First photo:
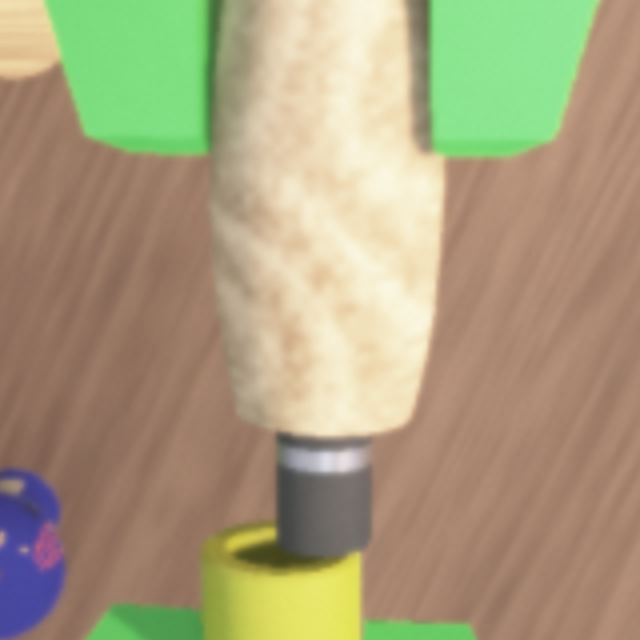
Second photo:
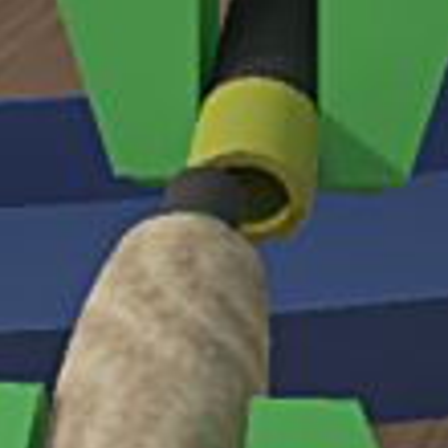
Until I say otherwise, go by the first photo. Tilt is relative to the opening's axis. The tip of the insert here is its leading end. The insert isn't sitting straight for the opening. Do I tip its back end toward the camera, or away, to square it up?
Toward
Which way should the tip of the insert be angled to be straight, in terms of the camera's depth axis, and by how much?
Away from the camera, 4°
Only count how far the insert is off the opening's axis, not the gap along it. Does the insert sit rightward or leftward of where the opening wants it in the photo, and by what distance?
Rightward, 3 mm
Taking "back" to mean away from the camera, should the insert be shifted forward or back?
back
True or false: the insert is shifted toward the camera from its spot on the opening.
True
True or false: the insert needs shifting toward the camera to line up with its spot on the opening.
False
